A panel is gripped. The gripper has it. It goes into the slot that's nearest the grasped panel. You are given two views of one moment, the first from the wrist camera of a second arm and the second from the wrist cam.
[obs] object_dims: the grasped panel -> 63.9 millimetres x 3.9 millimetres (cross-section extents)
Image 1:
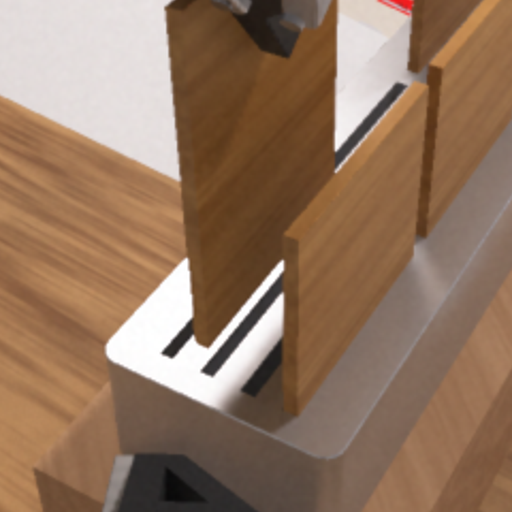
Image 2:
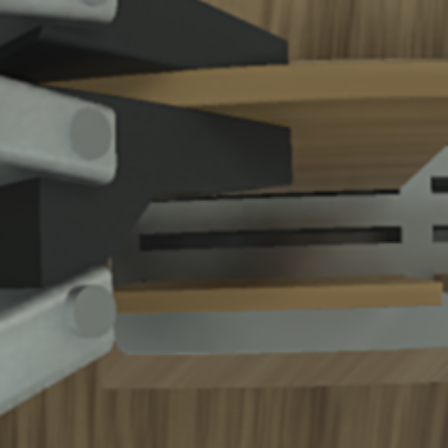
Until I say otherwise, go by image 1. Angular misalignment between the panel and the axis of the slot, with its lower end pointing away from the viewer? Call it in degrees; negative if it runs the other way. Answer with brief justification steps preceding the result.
If it were straight, the panel would be seen about 46° from end-on
It's seen about 47° from end-on
Its back end leans 47 - 46 = 1° away from the viewer, so its lower end points toward the viewer
Answer: -1

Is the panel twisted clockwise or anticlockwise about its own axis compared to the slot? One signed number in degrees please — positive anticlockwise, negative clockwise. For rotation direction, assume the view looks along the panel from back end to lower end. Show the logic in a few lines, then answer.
Across its lower end, its midline runs from (262, 263) to (275, 269)
Matched to the slot, that would run from (262, 263) to (275, 269)
So it's rolled about 0°
Answer: 0

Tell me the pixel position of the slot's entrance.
(272, 294)

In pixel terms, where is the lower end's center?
(269, 266)

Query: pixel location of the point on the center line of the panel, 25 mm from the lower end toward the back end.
(266, 191)

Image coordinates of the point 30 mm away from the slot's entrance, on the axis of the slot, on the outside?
(270, 207)

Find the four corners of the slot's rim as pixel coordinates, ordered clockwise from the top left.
(323, 221), (336, 226), (213, 378), (198, 371)

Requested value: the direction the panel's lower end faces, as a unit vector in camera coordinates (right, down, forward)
[0.04, 0.76, 0.65]

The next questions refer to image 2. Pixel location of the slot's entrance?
(268, 189)

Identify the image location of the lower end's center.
(259, 185)

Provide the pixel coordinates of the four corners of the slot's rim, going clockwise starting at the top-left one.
(138, 186), (399, 177), (400, 194), (138, 203)

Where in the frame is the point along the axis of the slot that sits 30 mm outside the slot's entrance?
(258, 175)

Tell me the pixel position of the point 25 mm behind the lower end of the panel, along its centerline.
(249, 170)

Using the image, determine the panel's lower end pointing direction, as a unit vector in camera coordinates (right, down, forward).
[0.03, -0.01, 1.00]

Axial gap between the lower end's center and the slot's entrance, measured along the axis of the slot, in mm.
11.1 mm

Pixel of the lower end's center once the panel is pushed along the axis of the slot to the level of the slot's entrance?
(262, 189)

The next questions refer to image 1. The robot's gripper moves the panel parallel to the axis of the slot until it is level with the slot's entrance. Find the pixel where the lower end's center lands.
(269, 297)
